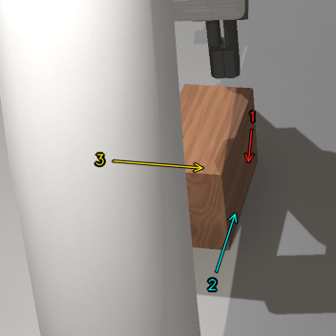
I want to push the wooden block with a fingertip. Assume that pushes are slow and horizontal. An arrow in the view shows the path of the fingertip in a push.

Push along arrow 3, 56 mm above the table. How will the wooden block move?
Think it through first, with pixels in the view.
The push goes from [113, 161] to [202, 168].
In the view, it goes mostly right.
The center of mass is at [206, 163]. Projected to the push's height, it's at [203, 141].
The push's line passes below the center of mass.
Pushing right, below the center of mass, turns it counterclockwise.
Answer: It slides, and turns counterclockwise by about 35° (seen from above).
